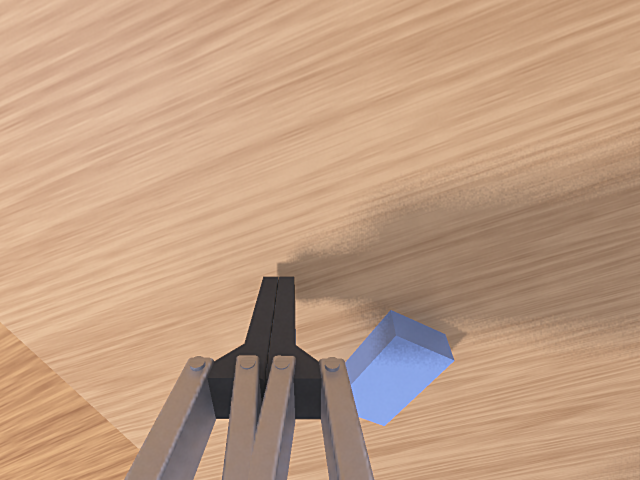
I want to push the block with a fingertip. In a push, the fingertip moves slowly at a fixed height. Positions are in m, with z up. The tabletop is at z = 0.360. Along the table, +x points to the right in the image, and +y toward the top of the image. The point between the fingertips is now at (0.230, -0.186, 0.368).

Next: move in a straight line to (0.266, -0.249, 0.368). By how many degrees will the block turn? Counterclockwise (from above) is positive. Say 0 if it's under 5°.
36

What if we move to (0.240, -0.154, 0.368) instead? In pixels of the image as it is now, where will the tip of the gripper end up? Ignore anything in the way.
(302, 229)
